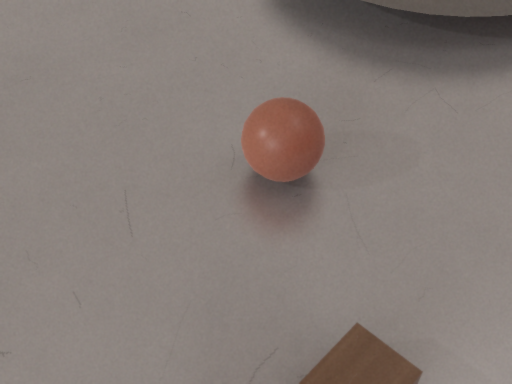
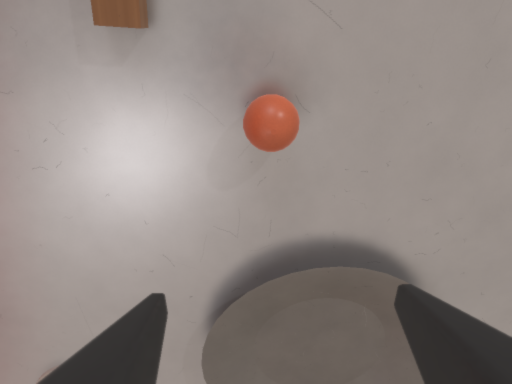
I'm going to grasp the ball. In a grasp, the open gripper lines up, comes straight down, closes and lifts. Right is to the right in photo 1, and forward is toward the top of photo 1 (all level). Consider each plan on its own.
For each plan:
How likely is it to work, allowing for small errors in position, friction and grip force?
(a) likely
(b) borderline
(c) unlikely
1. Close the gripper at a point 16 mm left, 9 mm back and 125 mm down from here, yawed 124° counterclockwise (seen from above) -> a
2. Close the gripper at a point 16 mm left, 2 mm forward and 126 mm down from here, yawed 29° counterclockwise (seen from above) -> b
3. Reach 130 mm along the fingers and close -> c
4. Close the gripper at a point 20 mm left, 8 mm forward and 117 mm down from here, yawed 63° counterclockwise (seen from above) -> c
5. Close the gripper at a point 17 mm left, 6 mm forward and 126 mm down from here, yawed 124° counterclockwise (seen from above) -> a
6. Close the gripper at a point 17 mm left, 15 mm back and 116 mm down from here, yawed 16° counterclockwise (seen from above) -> c
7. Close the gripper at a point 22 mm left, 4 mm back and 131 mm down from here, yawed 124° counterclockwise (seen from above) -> a
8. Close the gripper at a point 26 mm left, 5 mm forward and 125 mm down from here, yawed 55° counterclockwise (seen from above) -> c
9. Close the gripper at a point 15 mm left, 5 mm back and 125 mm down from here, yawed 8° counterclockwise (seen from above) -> a
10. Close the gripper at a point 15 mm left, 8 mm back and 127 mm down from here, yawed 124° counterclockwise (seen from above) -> a
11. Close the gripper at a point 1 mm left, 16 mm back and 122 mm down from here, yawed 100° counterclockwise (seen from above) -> c
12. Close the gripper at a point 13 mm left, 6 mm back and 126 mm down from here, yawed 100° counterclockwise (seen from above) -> a
